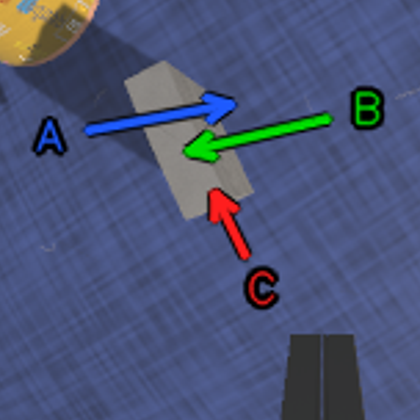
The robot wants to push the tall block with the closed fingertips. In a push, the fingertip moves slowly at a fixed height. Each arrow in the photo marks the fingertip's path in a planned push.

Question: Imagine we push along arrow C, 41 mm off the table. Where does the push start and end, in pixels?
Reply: From [245, 255] to [215, 194]

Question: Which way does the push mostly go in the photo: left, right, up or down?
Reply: up

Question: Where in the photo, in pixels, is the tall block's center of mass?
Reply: [196, 144]

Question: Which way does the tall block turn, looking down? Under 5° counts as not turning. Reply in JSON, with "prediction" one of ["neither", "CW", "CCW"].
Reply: {"prediction": "neither"}
